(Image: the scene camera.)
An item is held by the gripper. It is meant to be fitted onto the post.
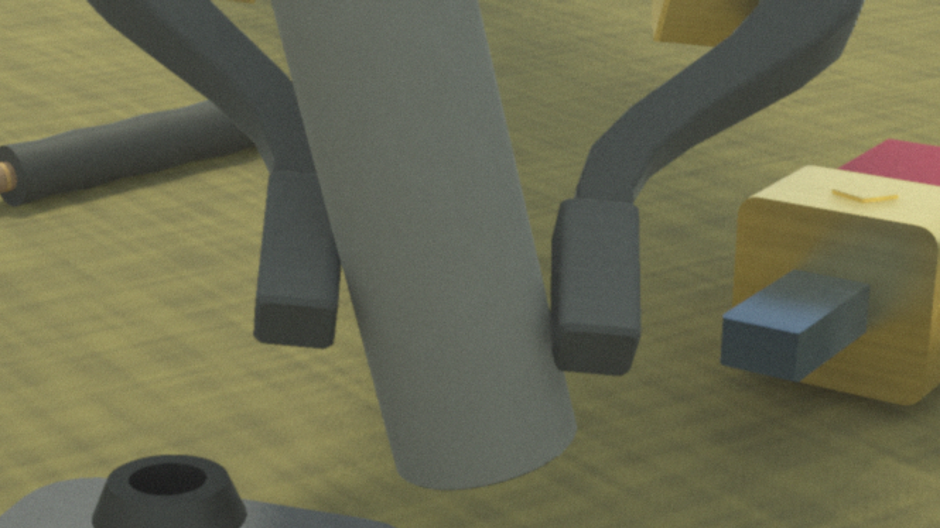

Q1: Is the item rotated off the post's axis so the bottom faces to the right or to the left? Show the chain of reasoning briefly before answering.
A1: Bottom at (486, 448)
30 mm back along its center line: (412, 151)
If it were straight, that would be at (490, 141)
The difference has a component of 78.6 px to the left
At about 11.17 px/mm, that's 78.6 / 11.17 = 7.0 mm
Its rear end leans asin(7.0 / 30) = 13° that way, so its bottom points to the right
Answer: right

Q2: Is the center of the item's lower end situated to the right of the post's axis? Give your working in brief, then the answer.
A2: Bottom at (486, 448), post at (167, 479)
Gap along the axis ≈ 2.3 mm
Pushed straight on, it lands at (486, 470)
Its miss has a component of 318.4 px to the right
Scale that way ≈ 10.53 px/mm
Offset = 318.4 / 10.53 = 30.2 mm
Answer: yes

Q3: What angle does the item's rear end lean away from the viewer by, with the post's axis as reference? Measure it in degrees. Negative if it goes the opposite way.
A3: 0

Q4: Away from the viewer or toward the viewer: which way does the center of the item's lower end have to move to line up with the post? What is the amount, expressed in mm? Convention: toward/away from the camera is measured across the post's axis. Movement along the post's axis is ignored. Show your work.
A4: Bottom at (486, 448), post at (167, 479)
Gap along the axis ≈ 2.3 mm
Pushed straight on, it lands at (486, 470)
Its miss has a component of 3.2 px away from the viewer
Scale that way ≈ 4.37 px/mm
Offset = 3.2 / 4.37 = 0.7 mm
Answer: toward, 0.7 mm
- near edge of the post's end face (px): (163, 505)
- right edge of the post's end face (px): (228, 478)
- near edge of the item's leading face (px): (493, 486)
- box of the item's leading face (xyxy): [396, 407, 576, 491]
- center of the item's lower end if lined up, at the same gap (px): (166, 456)
